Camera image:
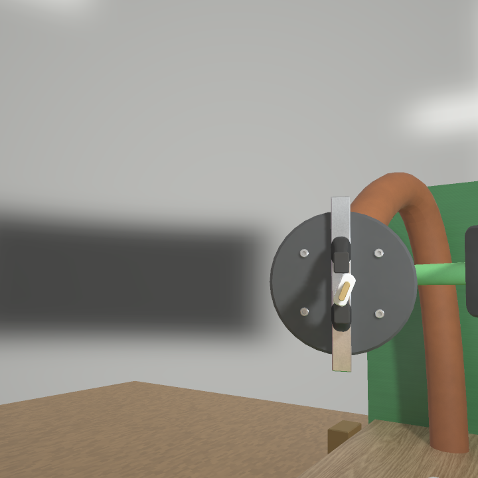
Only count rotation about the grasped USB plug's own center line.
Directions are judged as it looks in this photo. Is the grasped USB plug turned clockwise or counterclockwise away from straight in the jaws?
clockwise
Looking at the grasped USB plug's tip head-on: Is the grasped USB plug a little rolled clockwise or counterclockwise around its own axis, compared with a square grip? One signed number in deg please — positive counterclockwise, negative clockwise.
-22
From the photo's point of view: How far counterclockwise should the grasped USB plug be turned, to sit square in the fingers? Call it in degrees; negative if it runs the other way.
22
